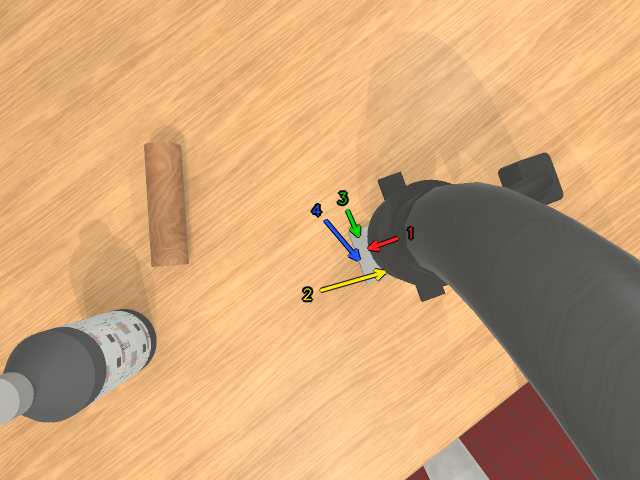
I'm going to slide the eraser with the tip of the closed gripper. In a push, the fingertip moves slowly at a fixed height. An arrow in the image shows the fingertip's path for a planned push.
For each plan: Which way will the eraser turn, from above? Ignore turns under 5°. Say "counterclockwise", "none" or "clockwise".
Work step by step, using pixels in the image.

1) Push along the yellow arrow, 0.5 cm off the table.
Center of mass: (367, 254)
Path: (321, 290) to (384, 272)
Looking along the push, its line passes 2.3 cm right of the center of mass.
Pushing on the right turns it counterclockwise.
Answer: counterclockwise
